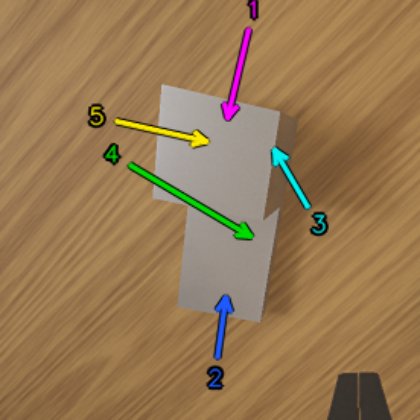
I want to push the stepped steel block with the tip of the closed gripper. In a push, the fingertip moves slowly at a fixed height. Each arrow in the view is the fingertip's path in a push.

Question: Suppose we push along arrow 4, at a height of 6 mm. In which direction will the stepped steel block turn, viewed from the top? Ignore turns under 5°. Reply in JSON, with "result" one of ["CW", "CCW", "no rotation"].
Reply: {"result": "CCW"}
